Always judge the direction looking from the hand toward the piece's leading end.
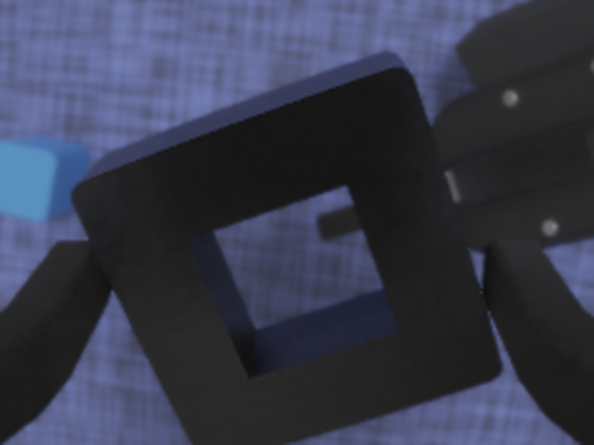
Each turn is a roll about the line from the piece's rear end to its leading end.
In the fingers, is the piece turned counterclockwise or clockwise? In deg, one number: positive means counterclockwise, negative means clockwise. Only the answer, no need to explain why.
20

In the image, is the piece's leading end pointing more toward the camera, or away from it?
Away
